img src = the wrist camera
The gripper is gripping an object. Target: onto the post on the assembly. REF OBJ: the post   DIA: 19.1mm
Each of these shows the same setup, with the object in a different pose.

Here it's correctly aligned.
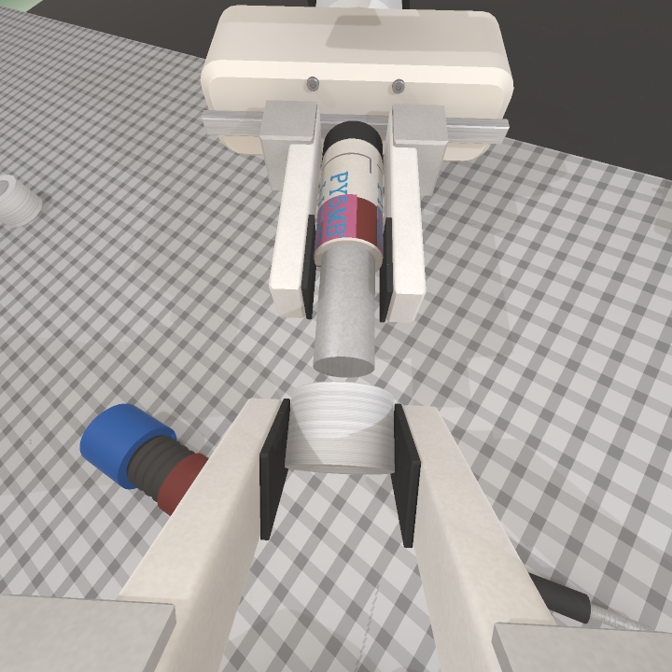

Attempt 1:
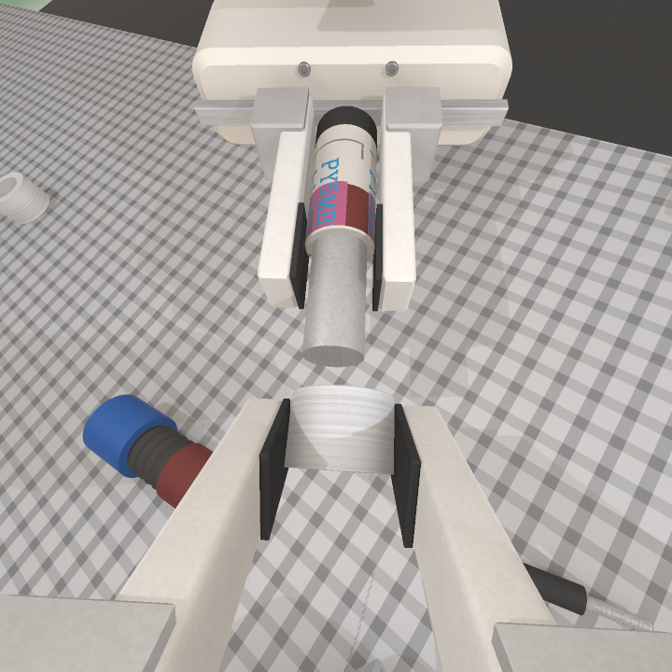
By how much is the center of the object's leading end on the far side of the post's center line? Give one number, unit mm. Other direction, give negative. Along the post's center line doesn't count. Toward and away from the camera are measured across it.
1.1
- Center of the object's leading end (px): (343,396)

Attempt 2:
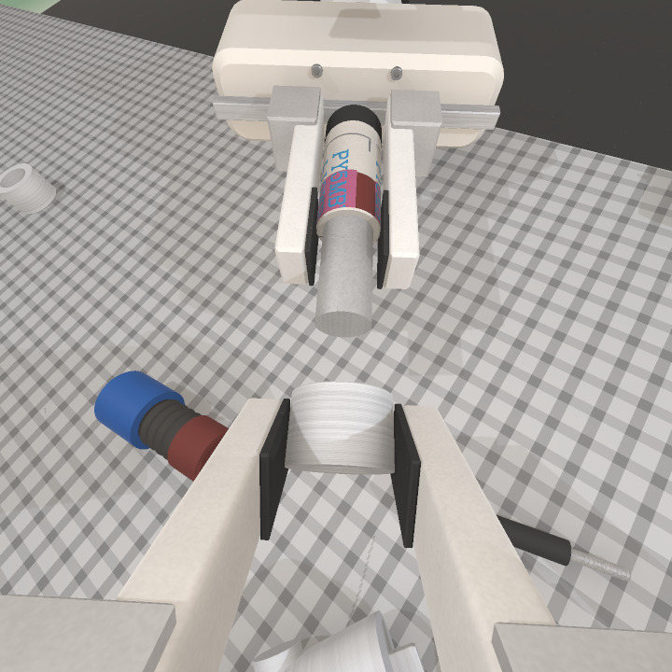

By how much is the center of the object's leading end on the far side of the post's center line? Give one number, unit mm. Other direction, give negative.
-2.6
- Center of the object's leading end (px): (342,396)

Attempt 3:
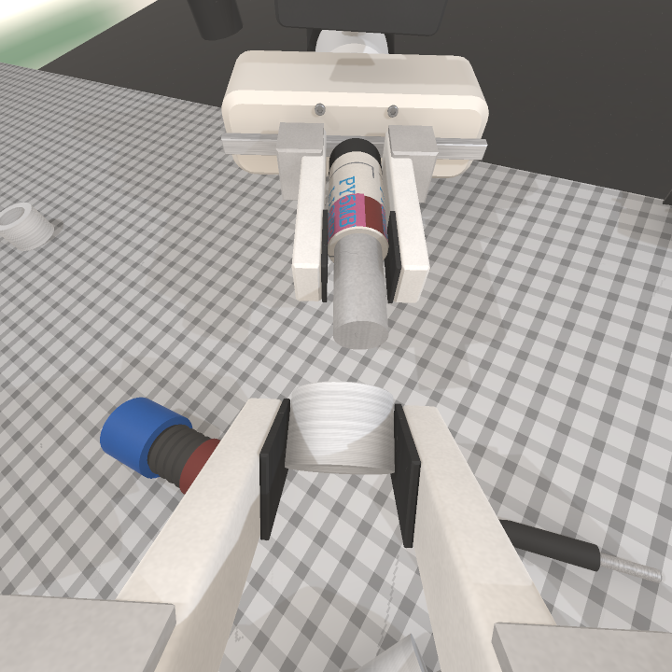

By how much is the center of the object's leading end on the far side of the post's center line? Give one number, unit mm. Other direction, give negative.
-4.9
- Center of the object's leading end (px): (342,396)

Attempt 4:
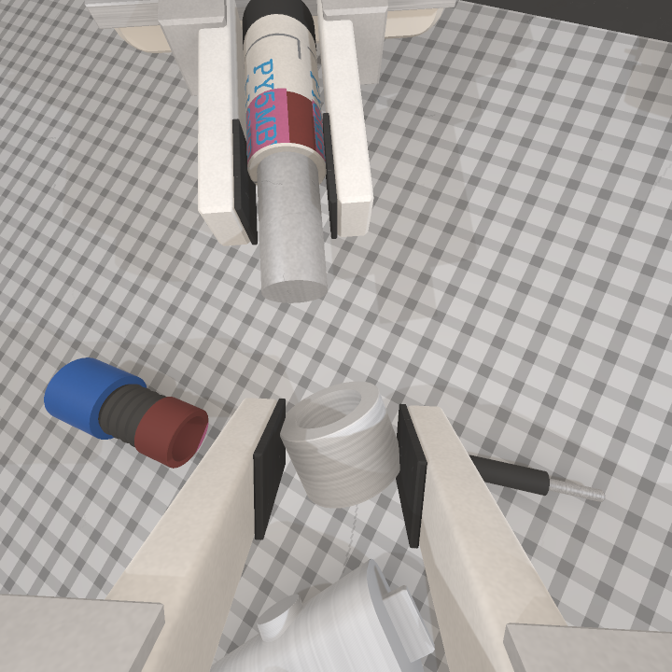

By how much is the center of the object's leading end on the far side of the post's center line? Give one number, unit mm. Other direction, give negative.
2.8
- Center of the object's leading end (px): (328,407)

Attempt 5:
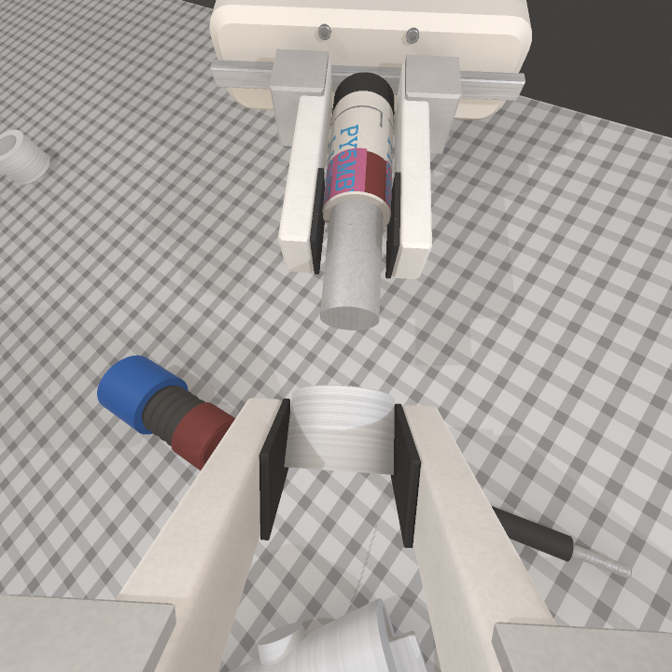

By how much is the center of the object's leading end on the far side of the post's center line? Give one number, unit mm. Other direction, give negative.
0.0
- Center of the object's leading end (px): (343,396)
